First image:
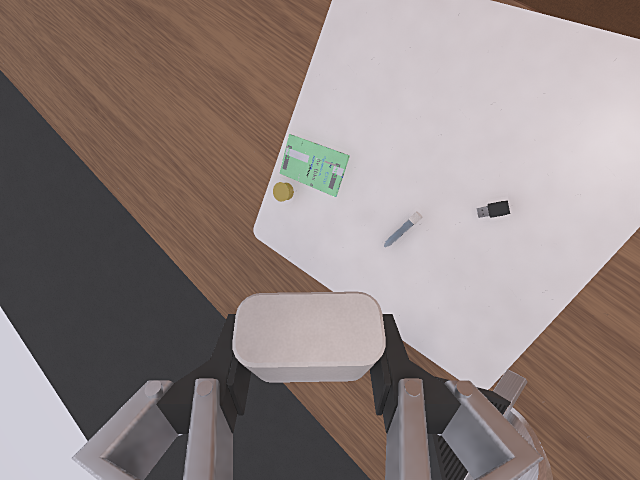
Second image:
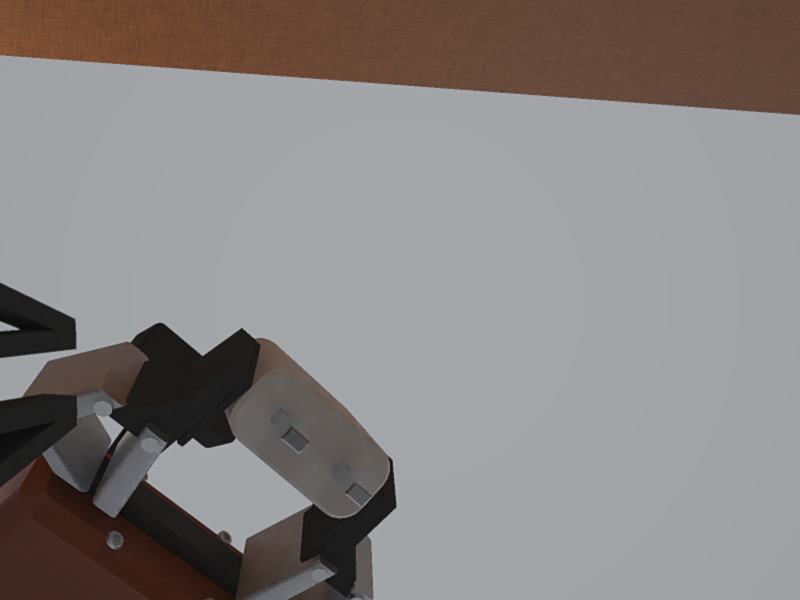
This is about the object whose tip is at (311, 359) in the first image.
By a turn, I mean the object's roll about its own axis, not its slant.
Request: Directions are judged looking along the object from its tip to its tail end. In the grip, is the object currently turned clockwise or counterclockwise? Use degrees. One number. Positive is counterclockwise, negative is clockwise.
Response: -1
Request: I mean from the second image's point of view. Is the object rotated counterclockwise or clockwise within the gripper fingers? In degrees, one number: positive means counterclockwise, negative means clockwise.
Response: -1
